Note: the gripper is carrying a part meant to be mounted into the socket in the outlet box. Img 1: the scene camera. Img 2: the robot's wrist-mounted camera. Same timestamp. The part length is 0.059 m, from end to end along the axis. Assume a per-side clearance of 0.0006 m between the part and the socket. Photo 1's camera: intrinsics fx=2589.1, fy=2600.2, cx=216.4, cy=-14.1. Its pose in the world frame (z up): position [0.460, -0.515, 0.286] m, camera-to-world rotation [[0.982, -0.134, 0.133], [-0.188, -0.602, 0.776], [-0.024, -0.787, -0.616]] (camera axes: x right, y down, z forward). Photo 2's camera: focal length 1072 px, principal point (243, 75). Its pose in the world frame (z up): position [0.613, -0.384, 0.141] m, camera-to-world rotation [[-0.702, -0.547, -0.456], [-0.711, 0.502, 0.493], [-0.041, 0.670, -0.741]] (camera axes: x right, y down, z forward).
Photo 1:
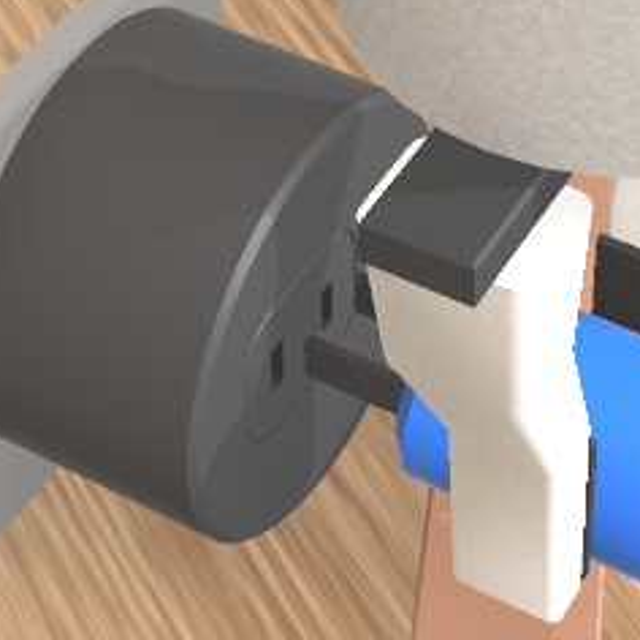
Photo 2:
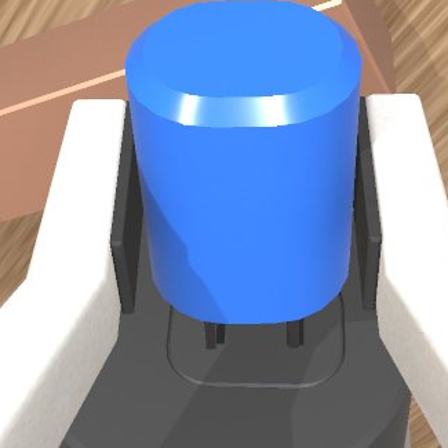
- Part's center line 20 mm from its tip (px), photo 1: (467, 381)
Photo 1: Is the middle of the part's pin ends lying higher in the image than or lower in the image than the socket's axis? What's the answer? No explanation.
Higher
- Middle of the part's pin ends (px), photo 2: (252, 332)
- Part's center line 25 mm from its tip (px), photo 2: (248, 228)
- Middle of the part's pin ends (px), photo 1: (331, 321)
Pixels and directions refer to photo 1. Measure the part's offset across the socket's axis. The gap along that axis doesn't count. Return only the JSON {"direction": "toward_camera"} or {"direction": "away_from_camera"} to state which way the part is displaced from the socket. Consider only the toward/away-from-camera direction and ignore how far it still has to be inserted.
{"direction": "toward_camera"}
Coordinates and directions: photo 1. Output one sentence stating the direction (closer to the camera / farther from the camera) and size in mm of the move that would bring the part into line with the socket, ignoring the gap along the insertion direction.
Move it 3.2 mm farther from the camera.
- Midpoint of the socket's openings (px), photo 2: (256, 324)
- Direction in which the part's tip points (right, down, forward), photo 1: [-0.84, -0.32, 0.43]
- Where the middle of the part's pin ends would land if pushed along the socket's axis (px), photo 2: (253, 348)
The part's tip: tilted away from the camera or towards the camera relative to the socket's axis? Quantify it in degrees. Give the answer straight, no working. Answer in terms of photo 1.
0°
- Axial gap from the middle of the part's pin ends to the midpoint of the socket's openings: 4.2 mm
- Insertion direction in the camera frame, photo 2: [0.03, 0.74, 0.67]
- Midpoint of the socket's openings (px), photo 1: (302, 335)
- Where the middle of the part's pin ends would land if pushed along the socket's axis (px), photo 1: (303, 309)
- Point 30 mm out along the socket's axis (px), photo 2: (252, 201)
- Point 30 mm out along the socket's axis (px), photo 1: (505, 424)
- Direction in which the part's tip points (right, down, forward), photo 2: [0.03, 0.75, 0.66]
